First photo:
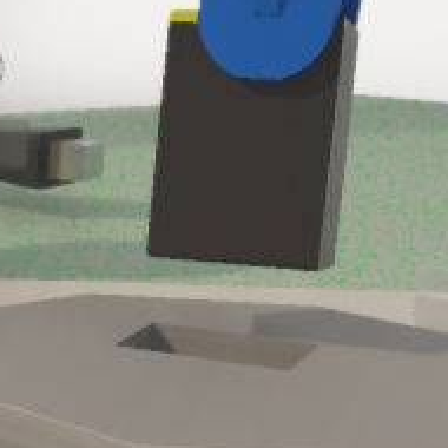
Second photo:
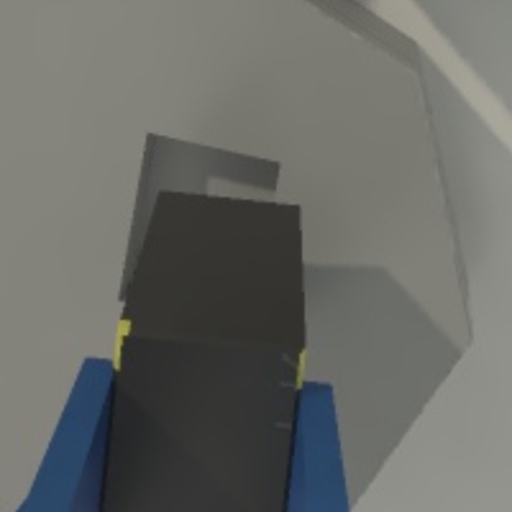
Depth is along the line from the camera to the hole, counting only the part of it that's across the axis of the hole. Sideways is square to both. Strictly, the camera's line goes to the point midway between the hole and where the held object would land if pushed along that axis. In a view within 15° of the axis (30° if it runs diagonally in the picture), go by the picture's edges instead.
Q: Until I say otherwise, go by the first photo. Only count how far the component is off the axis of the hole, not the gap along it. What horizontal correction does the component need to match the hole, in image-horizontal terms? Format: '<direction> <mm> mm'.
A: left 2.0 mm
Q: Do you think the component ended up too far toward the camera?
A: No
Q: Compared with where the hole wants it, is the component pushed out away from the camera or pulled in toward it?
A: Pushed out
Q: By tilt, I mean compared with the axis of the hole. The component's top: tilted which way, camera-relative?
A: Away from the camera.
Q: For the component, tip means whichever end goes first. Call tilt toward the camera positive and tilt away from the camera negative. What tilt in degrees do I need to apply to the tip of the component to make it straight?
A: -7°
